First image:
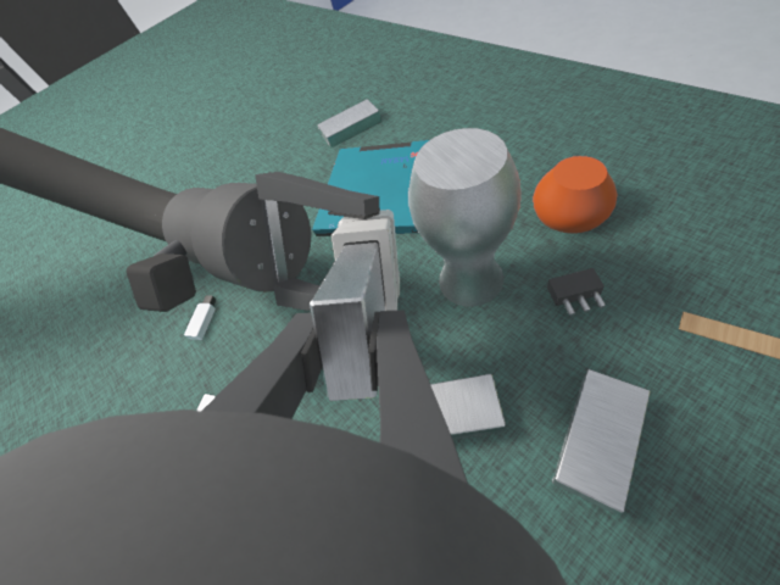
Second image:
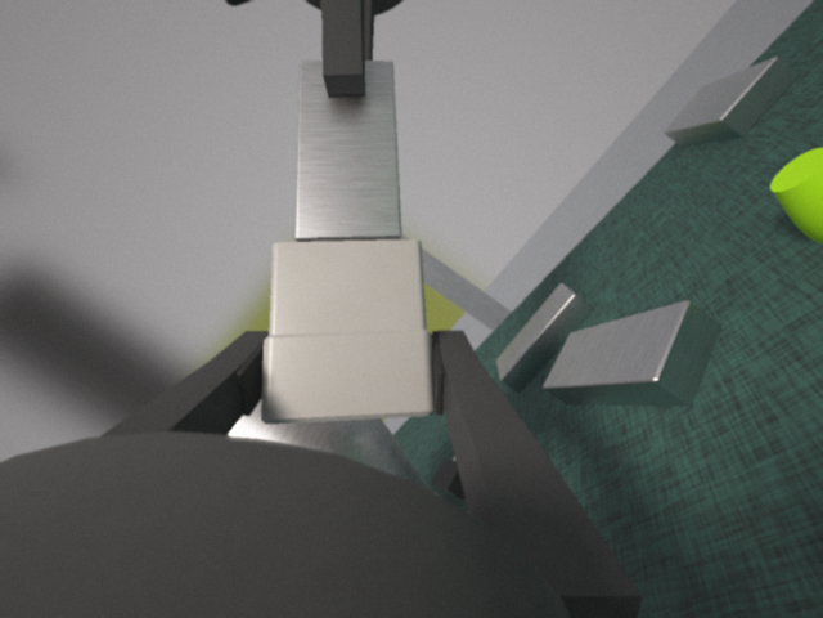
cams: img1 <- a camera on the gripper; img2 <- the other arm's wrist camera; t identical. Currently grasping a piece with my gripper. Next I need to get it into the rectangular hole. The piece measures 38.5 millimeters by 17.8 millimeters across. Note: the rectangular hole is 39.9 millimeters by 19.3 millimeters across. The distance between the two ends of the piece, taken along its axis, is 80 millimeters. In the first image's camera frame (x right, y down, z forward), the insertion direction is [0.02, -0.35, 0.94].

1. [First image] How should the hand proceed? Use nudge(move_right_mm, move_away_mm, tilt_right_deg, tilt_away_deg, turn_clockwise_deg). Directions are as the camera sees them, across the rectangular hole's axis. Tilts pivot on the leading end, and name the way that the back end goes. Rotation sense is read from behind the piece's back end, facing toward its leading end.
nudge(-0.1, 0.2, 0, 0, 0)
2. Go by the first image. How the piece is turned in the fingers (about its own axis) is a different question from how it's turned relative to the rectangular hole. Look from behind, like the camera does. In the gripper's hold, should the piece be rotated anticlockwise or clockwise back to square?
It should be rotated clockwise by 3 degrees.
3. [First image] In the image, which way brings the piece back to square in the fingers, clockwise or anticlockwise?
clockwise
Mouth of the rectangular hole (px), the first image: (365, 277)
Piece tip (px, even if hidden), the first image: (365, 278)
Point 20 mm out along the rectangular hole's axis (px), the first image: (362, 289)
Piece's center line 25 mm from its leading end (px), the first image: (360, 295)
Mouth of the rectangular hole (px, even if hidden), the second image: (351, 257)
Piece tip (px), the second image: (350, 248)
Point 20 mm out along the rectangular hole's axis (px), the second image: (350, 209)
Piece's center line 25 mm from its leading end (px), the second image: (350, 190)
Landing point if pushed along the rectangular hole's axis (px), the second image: (351, 257)
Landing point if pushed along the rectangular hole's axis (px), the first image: (365, 276)
